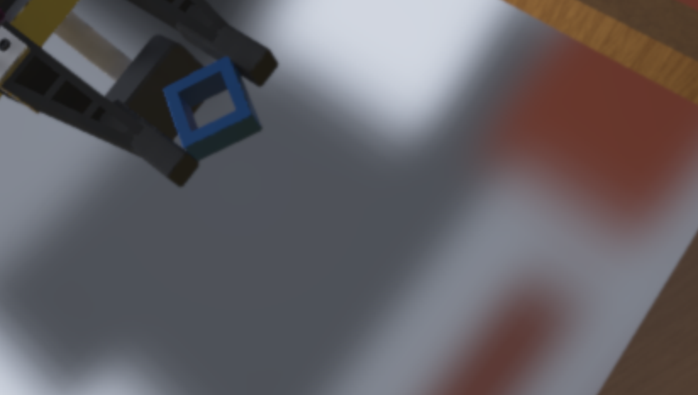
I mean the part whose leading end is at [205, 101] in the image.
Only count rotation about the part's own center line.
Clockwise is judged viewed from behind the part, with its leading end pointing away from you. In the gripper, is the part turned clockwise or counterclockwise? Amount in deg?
counterclockwise, 29.2°
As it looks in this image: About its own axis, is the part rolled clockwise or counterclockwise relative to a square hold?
clockwise
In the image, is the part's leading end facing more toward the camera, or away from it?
toward
